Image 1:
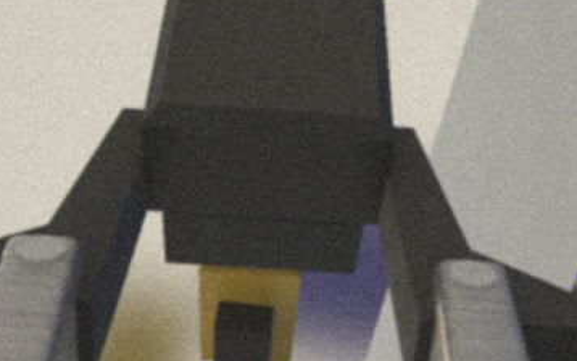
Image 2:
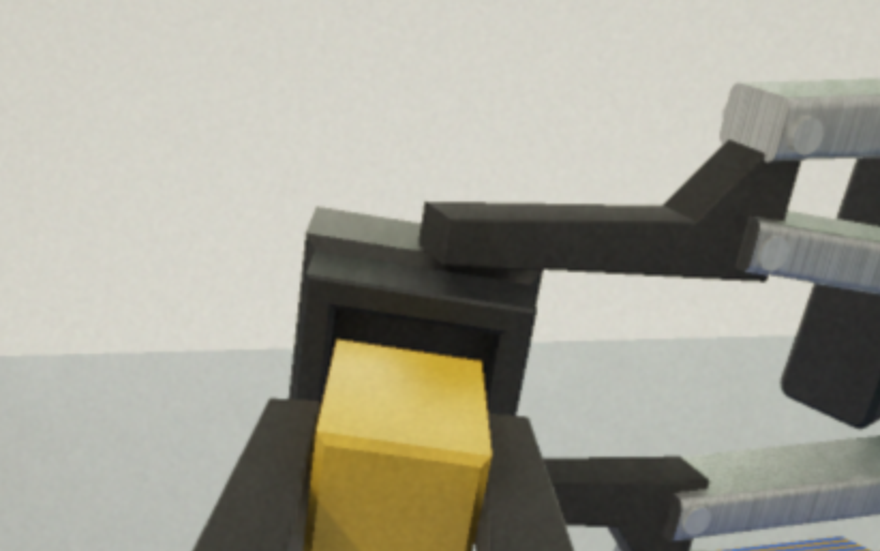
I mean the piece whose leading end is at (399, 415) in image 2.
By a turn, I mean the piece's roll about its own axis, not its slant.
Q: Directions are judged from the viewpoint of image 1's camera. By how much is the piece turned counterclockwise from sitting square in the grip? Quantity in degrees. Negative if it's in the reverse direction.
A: 4.4
